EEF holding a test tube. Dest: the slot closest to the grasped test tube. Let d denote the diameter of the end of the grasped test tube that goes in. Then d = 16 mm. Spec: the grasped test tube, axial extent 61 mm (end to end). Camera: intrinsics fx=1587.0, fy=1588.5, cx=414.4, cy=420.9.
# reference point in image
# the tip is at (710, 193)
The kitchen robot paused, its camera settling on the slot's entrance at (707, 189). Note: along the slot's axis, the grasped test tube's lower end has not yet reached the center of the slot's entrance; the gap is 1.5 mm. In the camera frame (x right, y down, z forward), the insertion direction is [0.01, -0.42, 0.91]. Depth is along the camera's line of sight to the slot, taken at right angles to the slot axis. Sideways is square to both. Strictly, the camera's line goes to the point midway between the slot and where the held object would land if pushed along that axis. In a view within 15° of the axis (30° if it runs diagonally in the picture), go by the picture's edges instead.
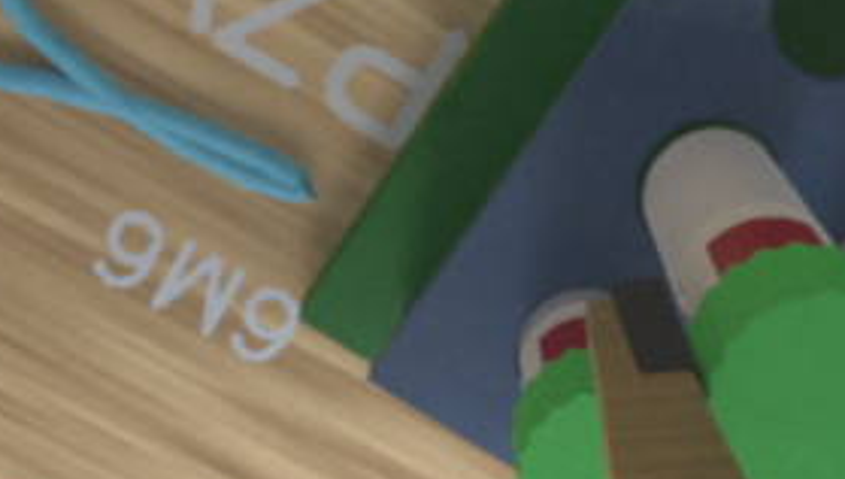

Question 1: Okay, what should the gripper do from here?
It's lined up and straight, so push it straight in.

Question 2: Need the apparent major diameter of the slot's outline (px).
143 px

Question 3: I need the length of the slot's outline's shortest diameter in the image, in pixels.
131 px

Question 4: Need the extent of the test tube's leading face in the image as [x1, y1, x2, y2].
[649, 133, 771, 251]

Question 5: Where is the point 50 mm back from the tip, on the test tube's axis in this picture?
(797, 353)

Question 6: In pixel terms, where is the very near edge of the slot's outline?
(675, 131)

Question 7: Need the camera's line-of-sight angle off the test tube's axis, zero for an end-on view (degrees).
19°

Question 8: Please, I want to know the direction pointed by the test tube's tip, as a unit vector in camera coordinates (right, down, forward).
[0.01, -0.42, 0.91]

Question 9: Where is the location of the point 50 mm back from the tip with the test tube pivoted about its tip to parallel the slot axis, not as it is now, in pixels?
(800, 353)

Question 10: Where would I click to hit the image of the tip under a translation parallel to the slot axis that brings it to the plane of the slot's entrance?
(708, 190)

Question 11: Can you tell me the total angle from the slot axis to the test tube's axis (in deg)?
0°
